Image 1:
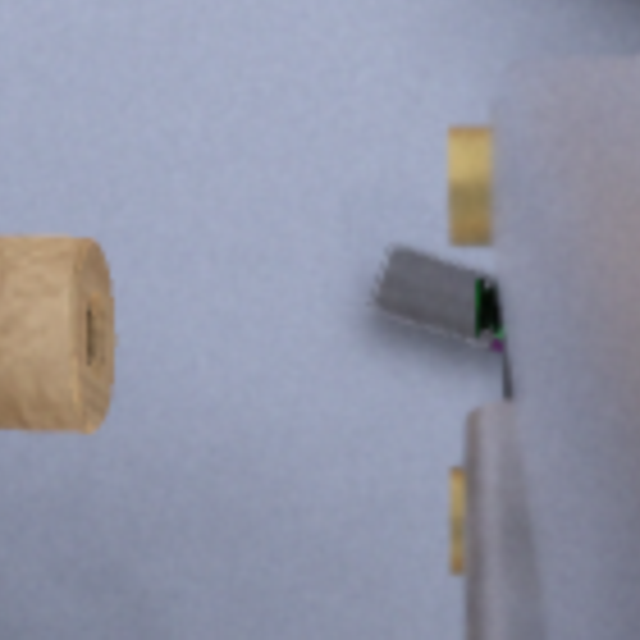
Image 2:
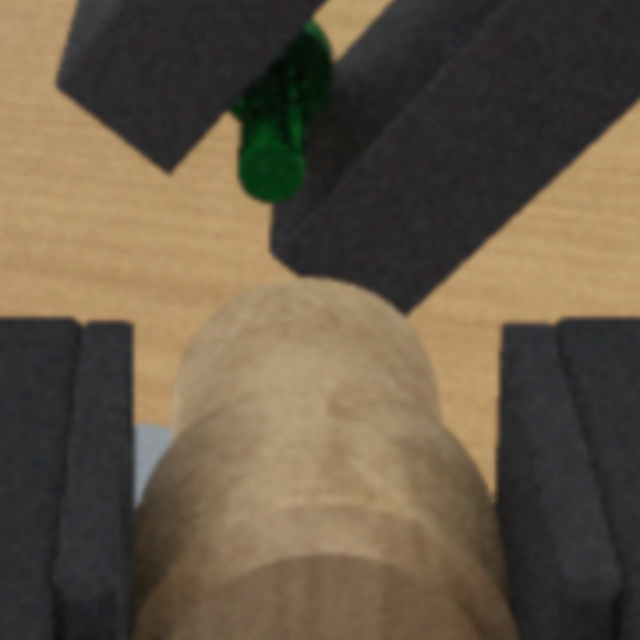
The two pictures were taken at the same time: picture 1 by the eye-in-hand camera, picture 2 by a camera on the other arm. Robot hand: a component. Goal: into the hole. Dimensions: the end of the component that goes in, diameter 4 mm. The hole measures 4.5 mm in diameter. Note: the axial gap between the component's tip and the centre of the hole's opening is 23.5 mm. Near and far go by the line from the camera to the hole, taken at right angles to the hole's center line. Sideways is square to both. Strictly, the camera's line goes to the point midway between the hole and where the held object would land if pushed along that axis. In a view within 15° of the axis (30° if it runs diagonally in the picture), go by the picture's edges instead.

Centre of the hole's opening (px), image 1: (96, 335)
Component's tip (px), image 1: (475, 307)
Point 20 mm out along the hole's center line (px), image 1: (418, 332)
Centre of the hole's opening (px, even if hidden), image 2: (305, 394)
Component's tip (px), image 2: (270, 173)
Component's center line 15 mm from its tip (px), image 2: (274, 79)
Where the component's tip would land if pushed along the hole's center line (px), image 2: (280, 375)
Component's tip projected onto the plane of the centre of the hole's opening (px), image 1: (93, 313)
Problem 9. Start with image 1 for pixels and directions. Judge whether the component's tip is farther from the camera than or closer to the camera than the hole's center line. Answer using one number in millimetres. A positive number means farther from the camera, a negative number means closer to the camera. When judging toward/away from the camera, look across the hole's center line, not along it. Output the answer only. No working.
-0.7
